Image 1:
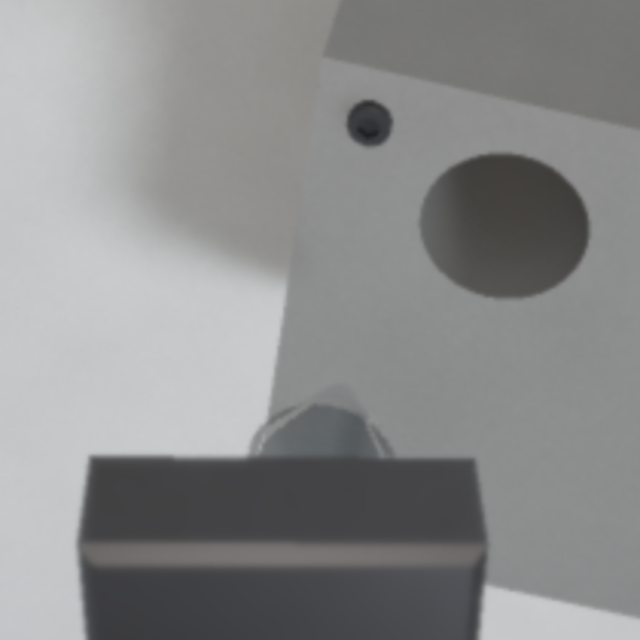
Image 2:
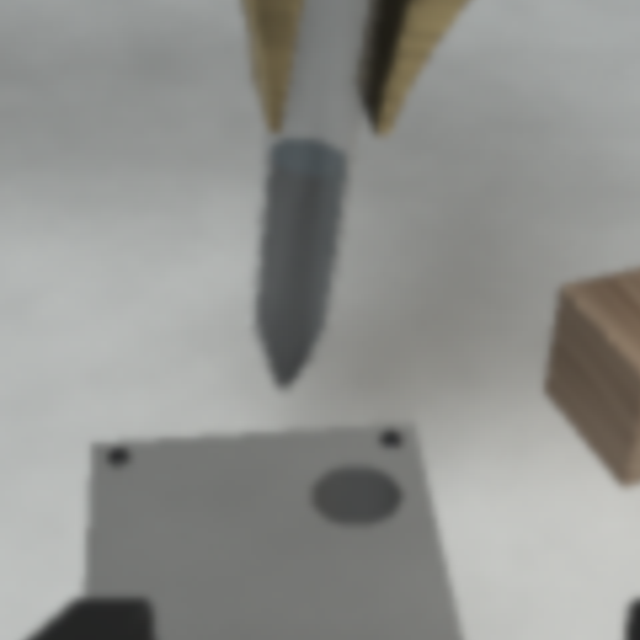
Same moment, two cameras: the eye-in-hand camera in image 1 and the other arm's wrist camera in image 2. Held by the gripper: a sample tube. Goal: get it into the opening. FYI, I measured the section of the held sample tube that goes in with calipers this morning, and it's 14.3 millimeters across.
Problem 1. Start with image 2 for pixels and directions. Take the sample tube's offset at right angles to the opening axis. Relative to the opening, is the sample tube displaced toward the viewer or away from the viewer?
Away from the viewer
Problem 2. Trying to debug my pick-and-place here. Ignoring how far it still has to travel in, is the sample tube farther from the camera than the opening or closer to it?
Farther
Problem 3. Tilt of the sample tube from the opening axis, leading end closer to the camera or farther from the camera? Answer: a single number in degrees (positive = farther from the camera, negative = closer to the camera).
-1
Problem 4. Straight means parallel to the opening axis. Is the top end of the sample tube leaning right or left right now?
Right
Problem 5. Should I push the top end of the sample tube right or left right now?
Left
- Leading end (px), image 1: [341, 398]
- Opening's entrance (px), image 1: [504, 228]
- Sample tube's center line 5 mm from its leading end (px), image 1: [334, 425]
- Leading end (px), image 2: [283, 386]
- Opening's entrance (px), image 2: [356, 495]
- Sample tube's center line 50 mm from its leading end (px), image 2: [314, 111]
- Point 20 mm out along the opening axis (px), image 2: [357, 408]
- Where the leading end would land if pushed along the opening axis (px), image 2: [286, 457]
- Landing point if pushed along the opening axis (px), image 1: [365, 299]
